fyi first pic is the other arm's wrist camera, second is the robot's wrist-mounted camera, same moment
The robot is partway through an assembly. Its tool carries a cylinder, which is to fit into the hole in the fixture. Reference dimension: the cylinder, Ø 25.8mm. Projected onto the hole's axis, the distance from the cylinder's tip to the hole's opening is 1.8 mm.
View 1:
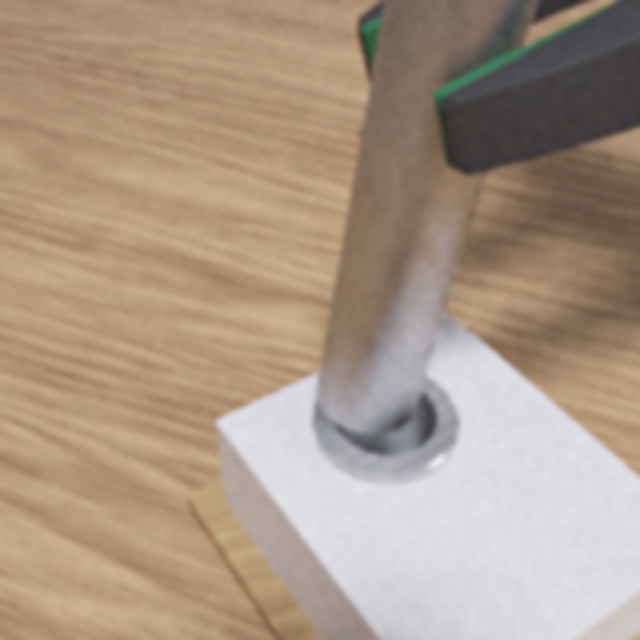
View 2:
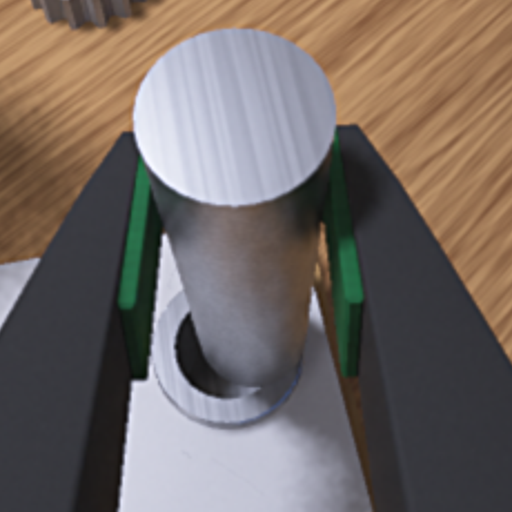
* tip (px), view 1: (366, 395)
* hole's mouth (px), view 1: (385, 415)
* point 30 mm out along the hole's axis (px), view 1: (394, 325)
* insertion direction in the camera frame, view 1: [-0.01, 0.72, 0.70]
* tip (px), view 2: (252, 331)
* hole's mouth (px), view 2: (227, 344)
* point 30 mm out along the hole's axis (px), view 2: (220, 291)
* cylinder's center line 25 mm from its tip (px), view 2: (250, 301)
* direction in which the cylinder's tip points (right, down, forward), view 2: [0.05, 0.52, 0.86]
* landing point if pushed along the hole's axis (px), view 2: (253, 334)
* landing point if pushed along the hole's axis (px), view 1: (366, 400)
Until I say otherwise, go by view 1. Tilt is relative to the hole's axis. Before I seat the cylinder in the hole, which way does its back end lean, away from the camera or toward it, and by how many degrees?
Away from the camera, by 4 degrees.
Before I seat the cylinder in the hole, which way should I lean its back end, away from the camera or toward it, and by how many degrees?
Toward the camera, by 4 degrees.
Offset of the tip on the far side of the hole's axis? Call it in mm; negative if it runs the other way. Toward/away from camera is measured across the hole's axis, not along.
+4.2
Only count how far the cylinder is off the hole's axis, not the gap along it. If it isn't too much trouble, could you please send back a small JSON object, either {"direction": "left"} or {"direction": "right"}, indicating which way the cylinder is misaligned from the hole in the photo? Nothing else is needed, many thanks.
{"direction": "left"}
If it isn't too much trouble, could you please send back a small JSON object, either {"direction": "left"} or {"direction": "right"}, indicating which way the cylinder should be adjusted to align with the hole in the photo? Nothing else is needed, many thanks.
{"direction": "right"}
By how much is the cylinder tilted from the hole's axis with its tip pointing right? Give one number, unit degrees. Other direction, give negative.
-6
